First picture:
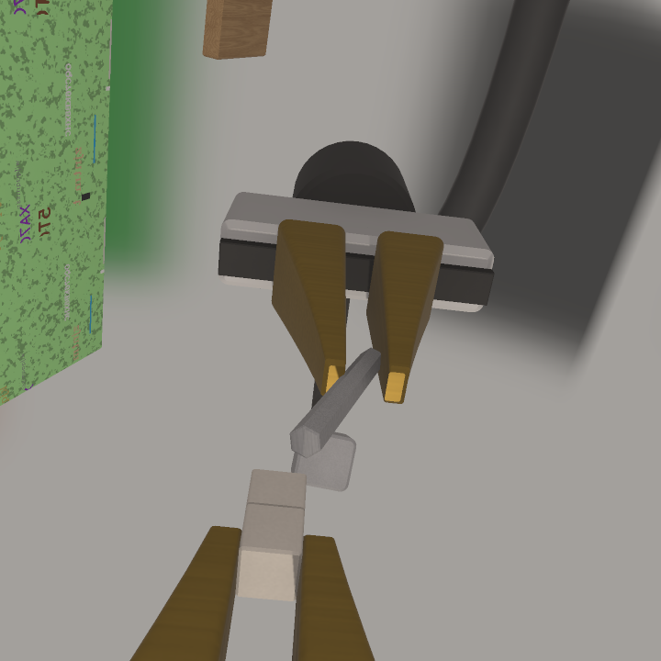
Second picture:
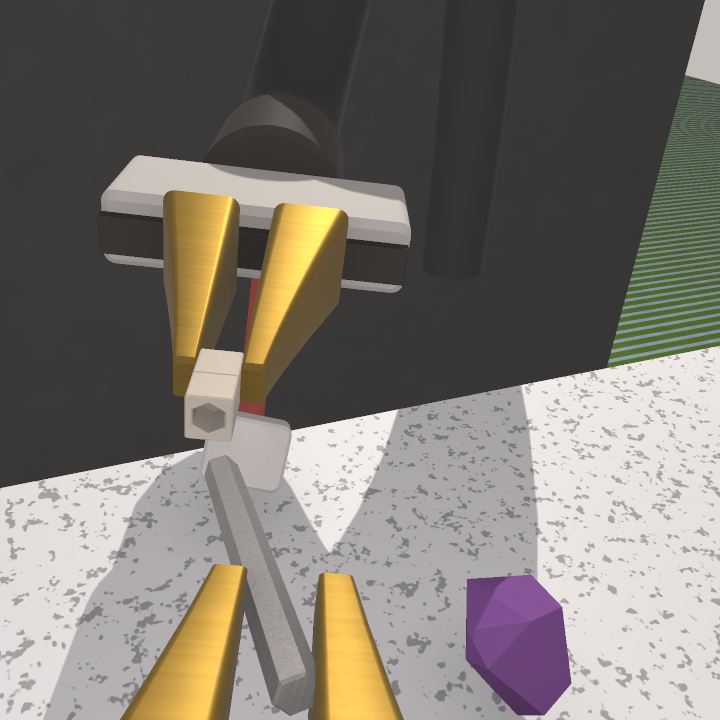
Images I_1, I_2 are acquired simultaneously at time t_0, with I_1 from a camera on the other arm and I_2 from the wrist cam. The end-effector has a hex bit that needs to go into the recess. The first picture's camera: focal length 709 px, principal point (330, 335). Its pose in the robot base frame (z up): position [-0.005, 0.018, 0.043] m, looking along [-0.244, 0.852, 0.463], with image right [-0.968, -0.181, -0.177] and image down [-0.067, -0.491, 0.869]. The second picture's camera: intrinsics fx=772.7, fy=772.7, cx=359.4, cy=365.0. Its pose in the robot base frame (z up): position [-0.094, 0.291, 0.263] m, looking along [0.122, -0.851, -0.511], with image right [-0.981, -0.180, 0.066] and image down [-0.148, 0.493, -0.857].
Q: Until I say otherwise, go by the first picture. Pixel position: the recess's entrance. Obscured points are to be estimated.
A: (277, 493)
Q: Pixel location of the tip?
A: (304, 442)
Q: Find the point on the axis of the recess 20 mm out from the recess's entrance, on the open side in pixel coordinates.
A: (283, 440)
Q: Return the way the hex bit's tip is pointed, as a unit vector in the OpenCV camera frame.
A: [-0.26, 0.22, -0.94]
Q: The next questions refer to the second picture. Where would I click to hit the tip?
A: (220, 469)
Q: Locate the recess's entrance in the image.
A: (208, 419)
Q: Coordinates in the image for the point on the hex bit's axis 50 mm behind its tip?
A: (261, 587)
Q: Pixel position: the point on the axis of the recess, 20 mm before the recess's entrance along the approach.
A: (194, 468)
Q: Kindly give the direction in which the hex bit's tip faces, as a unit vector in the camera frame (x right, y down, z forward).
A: [-0.31, -0.32, 0.89]
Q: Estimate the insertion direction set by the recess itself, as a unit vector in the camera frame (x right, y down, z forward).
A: [-0.01, -0.51, 0.86]
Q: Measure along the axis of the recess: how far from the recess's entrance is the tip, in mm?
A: 11.8 mm
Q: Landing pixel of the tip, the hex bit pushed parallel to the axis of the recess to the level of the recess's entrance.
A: (227, 440)
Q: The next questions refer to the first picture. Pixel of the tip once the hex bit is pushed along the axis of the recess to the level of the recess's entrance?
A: (302, 475)
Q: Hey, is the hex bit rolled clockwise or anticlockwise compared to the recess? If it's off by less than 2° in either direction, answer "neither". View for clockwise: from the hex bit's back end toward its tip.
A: clockwise
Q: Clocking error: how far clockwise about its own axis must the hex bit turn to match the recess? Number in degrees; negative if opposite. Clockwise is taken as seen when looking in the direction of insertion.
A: -14
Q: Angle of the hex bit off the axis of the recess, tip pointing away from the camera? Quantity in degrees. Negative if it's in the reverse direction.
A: -13
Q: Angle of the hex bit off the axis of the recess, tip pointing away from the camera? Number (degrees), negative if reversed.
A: -13
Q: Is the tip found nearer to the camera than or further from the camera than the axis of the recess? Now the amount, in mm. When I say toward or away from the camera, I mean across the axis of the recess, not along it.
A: nearer, 5.9 mm
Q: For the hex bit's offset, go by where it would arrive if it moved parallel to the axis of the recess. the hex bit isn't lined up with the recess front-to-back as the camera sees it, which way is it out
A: forward, toward the camera
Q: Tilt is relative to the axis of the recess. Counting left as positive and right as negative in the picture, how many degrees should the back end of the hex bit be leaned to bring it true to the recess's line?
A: 16°
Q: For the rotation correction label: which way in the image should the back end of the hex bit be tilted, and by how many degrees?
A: Left, 16°
